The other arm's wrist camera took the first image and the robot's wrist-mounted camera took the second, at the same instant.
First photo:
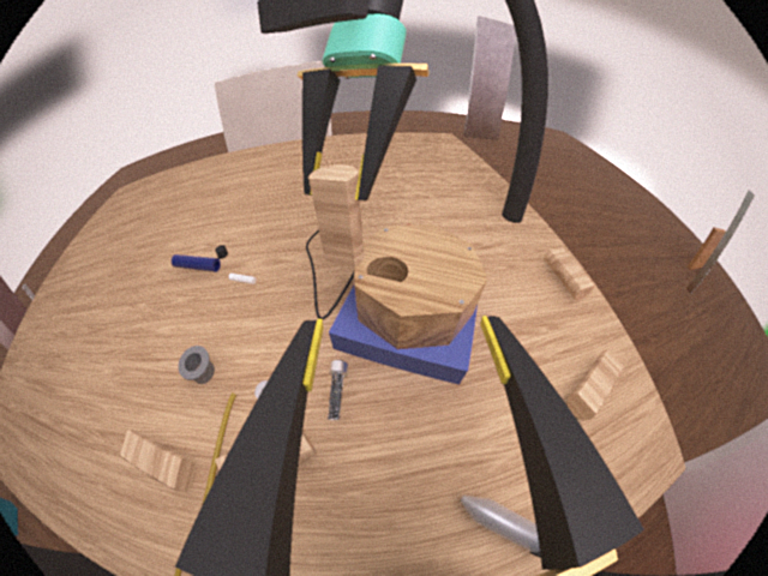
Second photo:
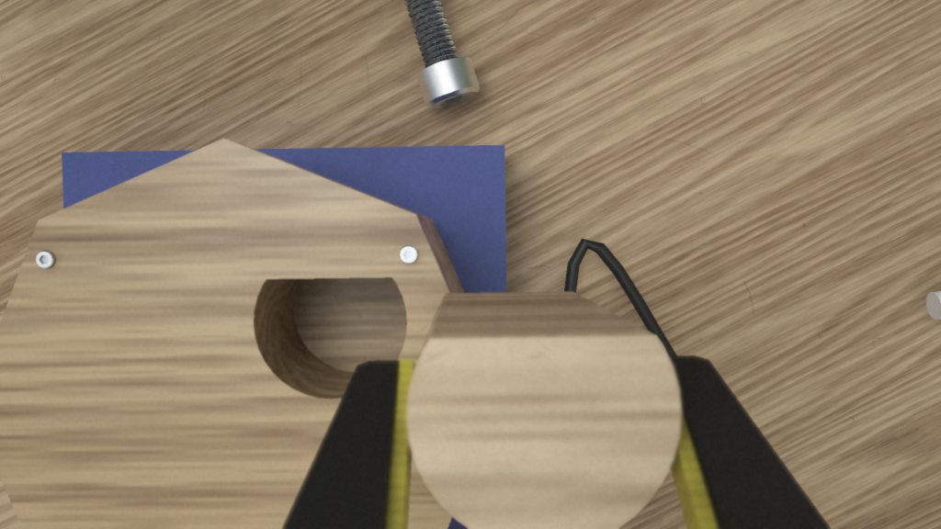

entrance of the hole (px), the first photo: (387, 270)
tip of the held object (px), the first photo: (344, 256)
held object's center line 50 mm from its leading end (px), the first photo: (337, 210)
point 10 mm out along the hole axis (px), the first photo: (387, 261)
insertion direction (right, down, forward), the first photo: [-0.01, 0.67, 0.74]
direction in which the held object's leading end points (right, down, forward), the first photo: [0.02, 0.68, 0.73]
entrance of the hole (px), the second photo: (330, 322)
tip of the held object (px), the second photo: (509, 336)
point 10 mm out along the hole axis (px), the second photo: (321, 327)
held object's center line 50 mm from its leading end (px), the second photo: (525, 372)
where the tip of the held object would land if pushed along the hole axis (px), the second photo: (509, 335)
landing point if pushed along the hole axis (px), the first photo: (344, 257)
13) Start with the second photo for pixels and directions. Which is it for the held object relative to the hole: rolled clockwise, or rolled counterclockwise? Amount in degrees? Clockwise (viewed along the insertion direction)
0°
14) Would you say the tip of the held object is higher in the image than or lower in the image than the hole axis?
lower
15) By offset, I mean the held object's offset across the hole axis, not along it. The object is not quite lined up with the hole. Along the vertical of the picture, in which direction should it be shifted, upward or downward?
Upward
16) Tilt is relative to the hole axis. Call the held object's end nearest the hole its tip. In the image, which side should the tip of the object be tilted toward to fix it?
Right
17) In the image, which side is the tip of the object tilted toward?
Left
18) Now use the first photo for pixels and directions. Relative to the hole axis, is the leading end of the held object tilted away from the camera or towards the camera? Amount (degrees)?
towards, 1°
